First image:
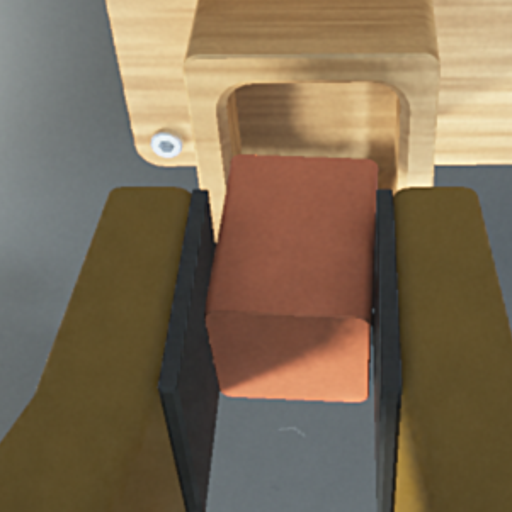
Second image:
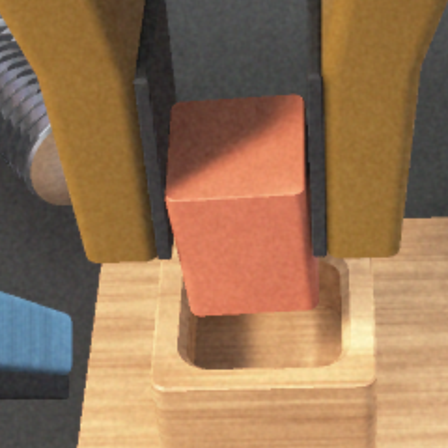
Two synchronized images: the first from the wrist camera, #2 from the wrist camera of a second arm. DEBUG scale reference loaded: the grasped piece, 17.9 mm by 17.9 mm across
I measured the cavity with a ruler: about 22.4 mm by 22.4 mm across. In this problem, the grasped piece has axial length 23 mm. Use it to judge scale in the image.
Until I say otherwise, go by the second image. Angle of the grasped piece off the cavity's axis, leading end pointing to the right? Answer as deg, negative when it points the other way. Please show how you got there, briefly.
Leading end at (255, 264)
20 mm back along its center line: (238, 165)
If it were straight, that would be at (247, 151)
The difference has a component of 9.4 px to the left
At about 7.62 px/mm, that's 9.4 / 7.62 = 1.2 mm
Its tail end leans asin(1.2 / 20) = 3° that way, so its leading end points to the right
=> 3
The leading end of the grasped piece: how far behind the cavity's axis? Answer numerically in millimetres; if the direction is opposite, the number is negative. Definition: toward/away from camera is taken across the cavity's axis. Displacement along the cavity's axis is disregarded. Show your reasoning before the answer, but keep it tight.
The second image: leading end at (255, 264), cavity at (264, 307)
The first image: leading end at (306, 204), cavity at (315, 159)
Let g be the gap along the axis, d the offset away from the second image's camera, and s the offset to the right in the second image
s ≈ -0.9 mm
In the second image it looks 6.1 mm out along the axis: 0.72 g + 0.69 d = 6.1
In the first image it looks 5.8 mm out along the axis: 0.62 g - 0.78 d - 0.1 s = 5.8
Solving: g = 8.8 mm, d = -0.3 mm
=> -0.3
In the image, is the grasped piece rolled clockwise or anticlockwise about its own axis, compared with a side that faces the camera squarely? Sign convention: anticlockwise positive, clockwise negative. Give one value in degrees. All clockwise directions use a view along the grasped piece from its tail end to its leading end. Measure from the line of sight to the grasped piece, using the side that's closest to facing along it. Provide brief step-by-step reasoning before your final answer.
Across its leading end, its midline runs from (192, 268) to (318, 261)
Square to the camera, that would run from (193, 275) to (318, 254)
So it's rolled about 8° clockwise
=> -8
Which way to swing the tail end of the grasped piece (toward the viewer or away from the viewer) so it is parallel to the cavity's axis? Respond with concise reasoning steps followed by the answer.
If it were straight, the grasped piece would be seen about 48° from end-on
It's seen about 41° from end-on
Its tail end leans 48 - 41 = 7° toward the viewer, so its leading end points away from the viewer
=> Away
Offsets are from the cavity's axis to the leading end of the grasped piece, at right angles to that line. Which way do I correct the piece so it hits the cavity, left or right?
right
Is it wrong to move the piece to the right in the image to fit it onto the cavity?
No
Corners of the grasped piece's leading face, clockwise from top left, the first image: (229, 152), (378, 157), (375, 251), (243, 246)
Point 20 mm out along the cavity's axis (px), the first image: (310, 263)
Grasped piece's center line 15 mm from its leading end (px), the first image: (296, 299)
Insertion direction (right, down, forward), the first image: [0.00, -0.71, 0.70]
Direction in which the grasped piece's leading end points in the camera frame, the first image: [0.05, -0.80, 0.60]
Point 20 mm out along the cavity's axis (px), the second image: (257, 200)
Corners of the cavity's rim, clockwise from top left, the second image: (192, 257), (340, 254), (342, 360), (184, 364)
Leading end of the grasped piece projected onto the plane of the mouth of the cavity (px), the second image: (258, 309)
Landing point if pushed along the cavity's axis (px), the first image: (308, 161)
